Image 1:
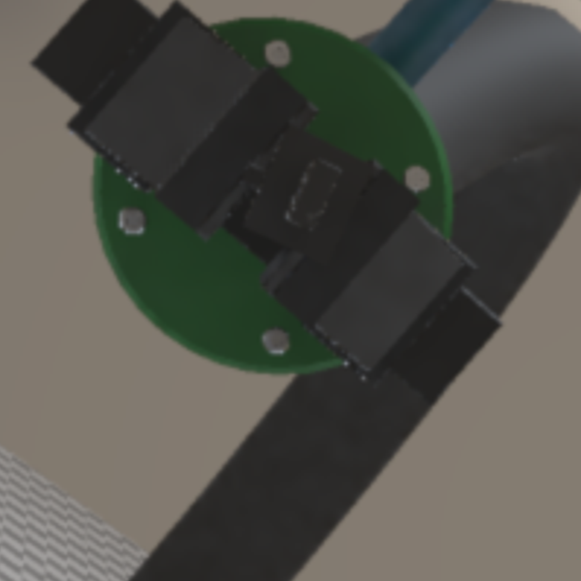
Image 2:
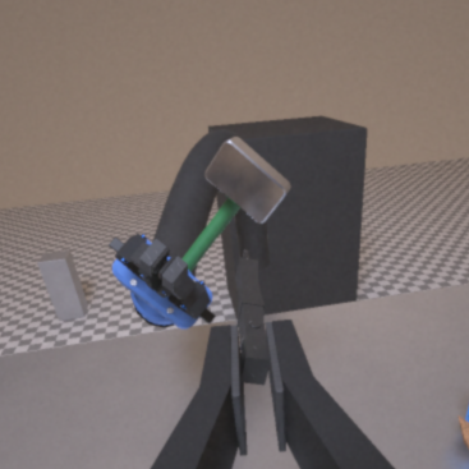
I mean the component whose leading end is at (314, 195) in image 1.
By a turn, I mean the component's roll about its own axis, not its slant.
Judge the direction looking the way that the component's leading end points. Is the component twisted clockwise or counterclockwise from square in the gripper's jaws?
Clockwise

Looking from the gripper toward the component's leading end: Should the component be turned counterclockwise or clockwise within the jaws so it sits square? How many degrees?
Counterclockwise, 15.6°

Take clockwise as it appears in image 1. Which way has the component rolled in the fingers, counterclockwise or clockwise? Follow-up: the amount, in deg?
Counterclockwise, 15.6°

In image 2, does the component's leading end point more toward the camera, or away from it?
Away

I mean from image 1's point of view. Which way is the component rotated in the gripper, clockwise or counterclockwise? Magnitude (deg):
Counterclockwise, 15.6°
